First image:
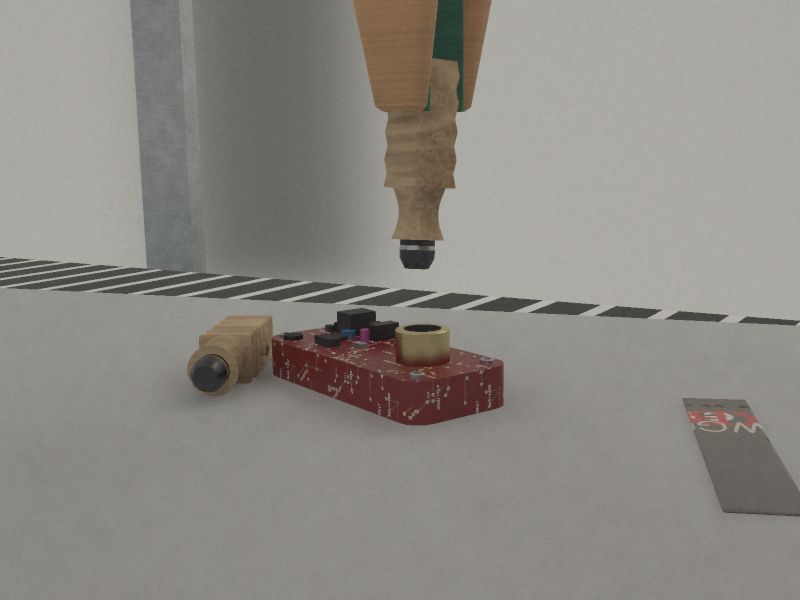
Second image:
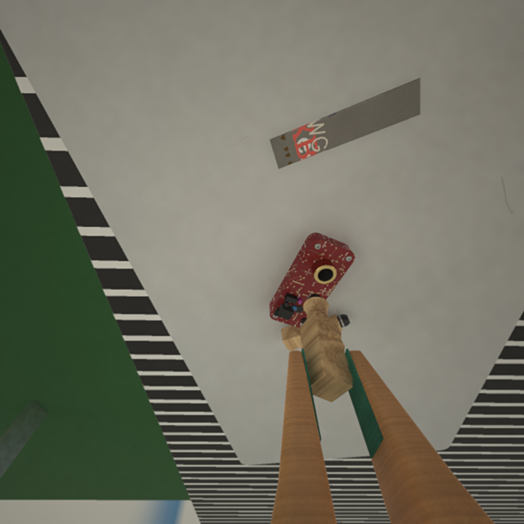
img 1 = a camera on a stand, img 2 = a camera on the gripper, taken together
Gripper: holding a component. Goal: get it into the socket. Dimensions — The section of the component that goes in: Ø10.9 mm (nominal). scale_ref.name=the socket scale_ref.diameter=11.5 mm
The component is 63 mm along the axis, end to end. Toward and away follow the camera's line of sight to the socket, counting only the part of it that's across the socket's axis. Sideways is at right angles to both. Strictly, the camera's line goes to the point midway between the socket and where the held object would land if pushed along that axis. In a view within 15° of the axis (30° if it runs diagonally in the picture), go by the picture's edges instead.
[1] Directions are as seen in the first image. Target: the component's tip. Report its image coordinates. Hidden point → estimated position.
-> (416, 268)

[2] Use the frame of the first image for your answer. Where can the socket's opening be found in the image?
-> (422, 328)

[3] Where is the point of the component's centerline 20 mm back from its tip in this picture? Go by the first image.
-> (418, 203)

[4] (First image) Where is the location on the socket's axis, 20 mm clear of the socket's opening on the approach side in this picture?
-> (421, 262)

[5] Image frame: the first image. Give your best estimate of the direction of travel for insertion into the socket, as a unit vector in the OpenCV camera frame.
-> [0.02, 0.99, 0.17]

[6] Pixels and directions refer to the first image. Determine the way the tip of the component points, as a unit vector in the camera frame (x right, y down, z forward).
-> [-0.03, 1.00, 0.08]

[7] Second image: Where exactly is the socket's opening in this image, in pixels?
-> (325, 275)

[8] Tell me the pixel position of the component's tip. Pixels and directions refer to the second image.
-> (314, 297)

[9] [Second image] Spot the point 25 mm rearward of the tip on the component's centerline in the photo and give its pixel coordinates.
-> (318, 325)

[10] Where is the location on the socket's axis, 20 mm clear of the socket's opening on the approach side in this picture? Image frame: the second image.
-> (332, 292)

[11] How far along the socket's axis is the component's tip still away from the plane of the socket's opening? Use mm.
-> 16 mm

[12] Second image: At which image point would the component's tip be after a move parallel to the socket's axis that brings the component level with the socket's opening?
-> (310, 283)

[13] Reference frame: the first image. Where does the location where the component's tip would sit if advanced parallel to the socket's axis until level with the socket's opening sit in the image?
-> (417, 320)

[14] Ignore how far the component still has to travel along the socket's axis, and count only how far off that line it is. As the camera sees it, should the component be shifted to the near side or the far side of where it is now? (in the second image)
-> the near side

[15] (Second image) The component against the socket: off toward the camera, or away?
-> away

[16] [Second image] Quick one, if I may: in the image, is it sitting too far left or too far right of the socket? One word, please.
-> left

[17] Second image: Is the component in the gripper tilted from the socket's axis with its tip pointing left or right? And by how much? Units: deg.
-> right, 5.6 degrees

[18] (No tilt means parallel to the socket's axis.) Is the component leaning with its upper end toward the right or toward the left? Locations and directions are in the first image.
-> Its upper end is leaning toward the right.

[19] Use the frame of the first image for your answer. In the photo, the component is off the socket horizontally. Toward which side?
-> The left side
